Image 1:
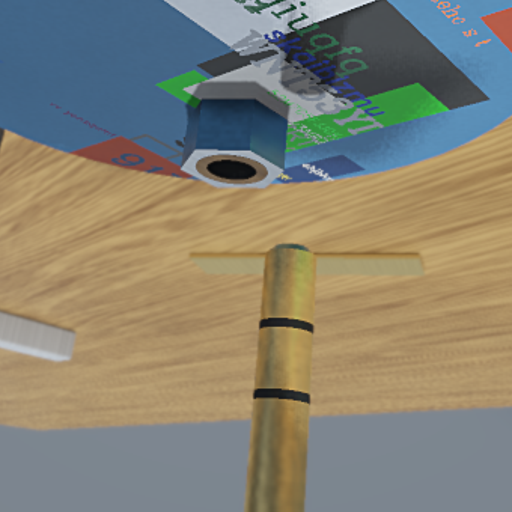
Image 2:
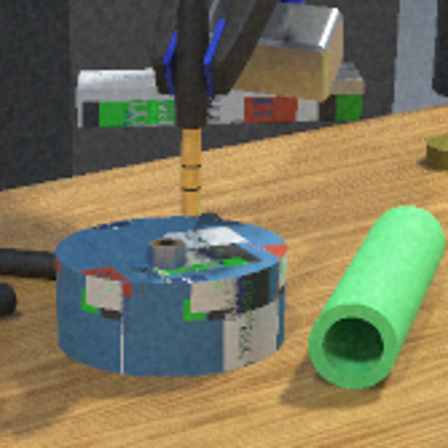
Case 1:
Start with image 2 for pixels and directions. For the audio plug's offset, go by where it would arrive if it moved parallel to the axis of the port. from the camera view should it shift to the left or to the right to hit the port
to the left

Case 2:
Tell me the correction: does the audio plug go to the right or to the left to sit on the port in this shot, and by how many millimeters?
To the left, 8.1 millimeters

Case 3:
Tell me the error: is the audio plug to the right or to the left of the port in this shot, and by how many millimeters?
To the right, 8.1 millimeters

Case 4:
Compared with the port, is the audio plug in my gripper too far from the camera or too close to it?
It's too close to the camera.

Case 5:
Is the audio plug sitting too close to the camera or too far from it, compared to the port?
Too close
